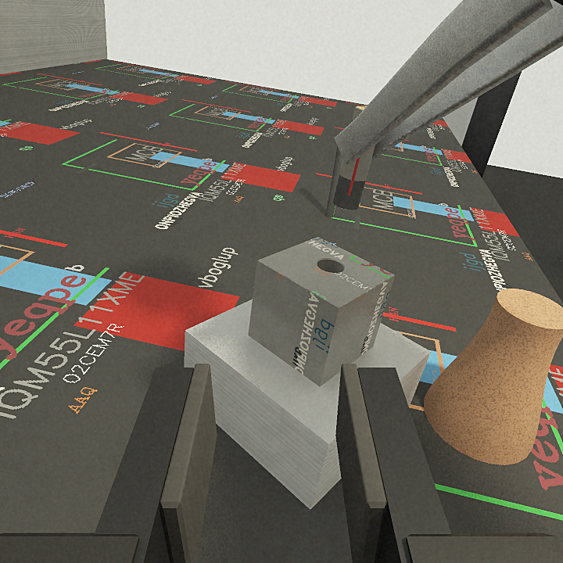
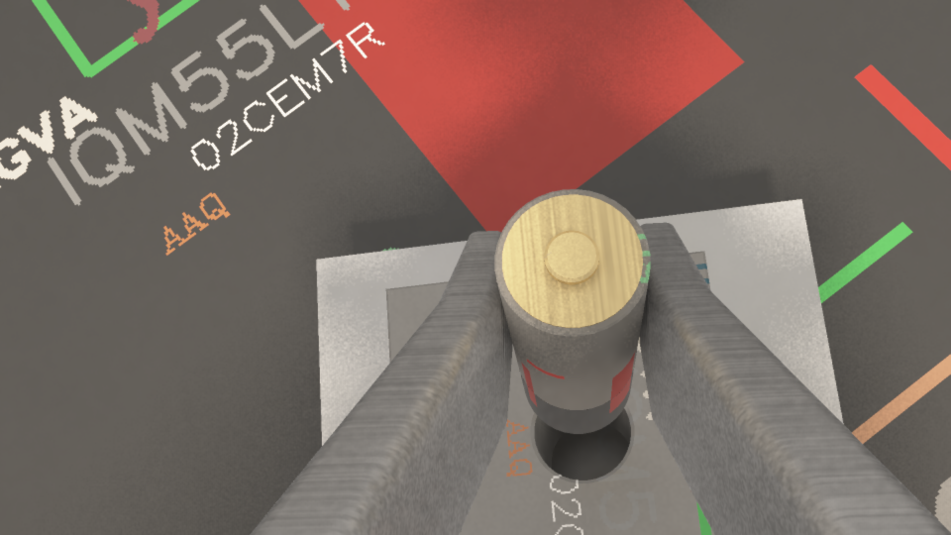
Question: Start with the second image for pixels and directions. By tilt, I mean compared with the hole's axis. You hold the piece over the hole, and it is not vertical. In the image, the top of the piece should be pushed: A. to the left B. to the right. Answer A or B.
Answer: A
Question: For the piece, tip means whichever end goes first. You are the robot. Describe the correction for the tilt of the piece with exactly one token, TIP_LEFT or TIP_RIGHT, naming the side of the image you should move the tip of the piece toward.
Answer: TIP_RIGHT
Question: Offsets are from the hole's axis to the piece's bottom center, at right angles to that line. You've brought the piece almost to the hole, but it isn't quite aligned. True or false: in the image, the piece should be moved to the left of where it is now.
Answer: True
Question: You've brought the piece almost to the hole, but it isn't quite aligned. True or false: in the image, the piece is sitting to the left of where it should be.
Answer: False
